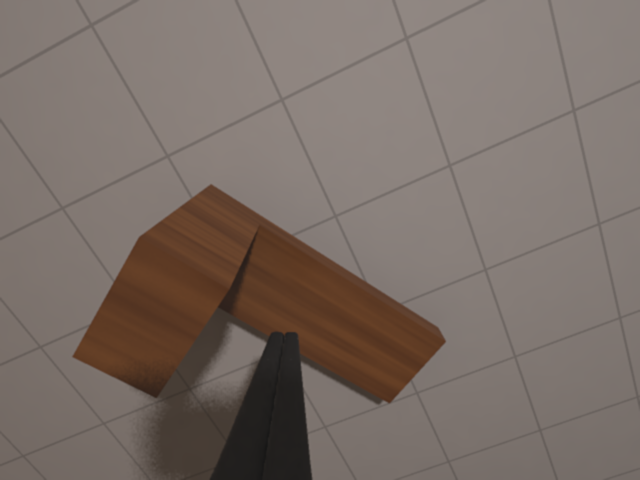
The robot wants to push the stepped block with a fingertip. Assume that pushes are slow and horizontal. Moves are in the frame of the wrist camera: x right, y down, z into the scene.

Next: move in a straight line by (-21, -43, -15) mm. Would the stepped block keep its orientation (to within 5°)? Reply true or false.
false

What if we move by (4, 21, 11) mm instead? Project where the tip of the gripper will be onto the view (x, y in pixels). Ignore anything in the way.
(296, 393)

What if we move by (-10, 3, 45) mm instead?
(272, 328)

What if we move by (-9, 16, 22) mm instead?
(268, 371)

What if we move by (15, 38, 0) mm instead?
(325, 451)
